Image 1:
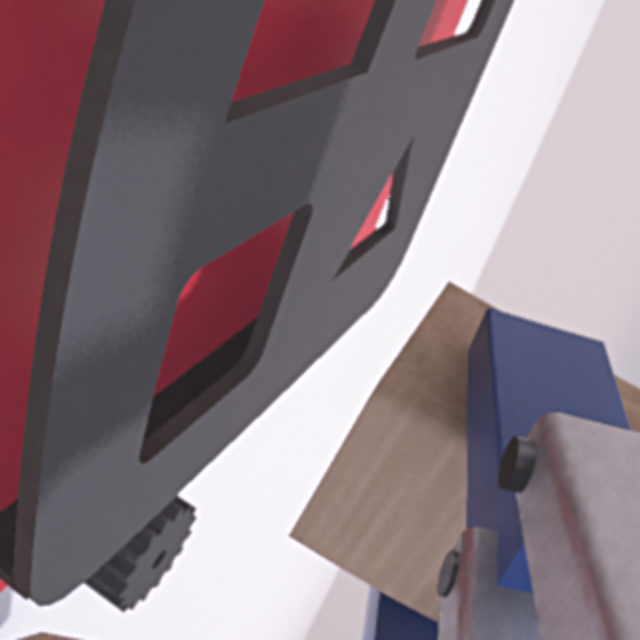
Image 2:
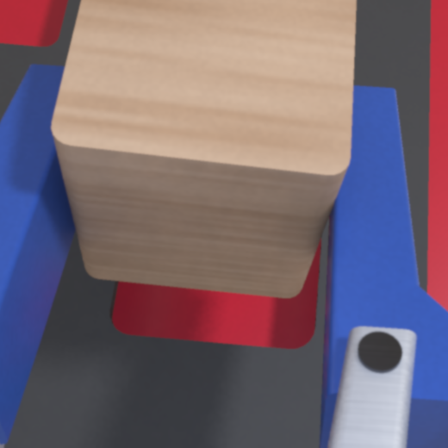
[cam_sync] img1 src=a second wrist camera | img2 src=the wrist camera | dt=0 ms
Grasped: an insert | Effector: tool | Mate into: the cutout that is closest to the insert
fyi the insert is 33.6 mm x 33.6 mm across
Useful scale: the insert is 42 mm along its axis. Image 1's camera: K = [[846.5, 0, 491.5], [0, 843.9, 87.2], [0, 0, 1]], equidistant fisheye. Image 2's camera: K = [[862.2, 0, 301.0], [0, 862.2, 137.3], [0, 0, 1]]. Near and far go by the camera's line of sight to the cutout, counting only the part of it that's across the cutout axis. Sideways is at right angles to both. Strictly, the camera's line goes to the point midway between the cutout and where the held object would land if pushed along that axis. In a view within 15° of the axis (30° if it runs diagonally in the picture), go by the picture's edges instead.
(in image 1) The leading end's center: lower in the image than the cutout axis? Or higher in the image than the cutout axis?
higher

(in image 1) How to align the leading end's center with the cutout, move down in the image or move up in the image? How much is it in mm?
down, 1.4 mm

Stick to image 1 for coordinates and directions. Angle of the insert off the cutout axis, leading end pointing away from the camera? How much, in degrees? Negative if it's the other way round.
-5

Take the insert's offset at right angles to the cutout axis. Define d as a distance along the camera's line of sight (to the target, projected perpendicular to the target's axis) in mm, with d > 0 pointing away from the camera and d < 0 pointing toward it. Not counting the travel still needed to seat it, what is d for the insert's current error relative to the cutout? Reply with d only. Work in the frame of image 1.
-1.0

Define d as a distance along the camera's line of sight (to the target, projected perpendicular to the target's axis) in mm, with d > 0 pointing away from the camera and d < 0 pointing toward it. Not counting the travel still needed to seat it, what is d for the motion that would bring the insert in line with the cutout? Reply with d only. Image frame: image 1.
1.0

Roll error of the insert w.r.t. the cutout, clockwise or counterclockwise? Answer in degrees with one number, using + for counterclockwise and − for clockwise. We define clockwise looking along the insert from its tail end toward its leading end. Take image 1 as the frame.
1

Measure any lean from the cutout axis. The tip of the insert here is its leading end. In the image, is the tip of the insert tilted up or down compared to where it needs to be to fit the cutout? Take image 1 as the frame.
up

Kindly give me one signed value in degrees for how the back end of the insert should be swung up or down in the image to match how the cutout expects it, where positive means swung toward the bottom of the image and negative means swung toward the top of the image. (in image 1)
-2°
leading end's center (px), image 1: (370, 406)
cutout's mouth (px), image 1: (227, 331)
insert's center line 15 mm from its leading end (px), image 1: (460, 459)
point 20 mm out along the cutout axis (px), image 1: (339, 399)
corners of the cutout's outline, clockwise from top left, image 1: (184, 278), (318, 196), (258, 367), (135, 473)
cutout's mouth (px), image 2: (222, 243)
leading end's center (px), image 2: (205, 190)
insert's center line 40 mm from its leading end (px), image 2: (216, 46)
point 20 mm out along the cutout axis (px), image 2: (217, 202)
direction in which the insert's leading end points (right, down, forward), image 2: [-0.13, 0.49, 0.86]
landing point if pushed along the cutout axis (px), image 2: (213, 242)
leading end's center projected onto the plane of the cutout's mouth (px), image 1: (230, 323)
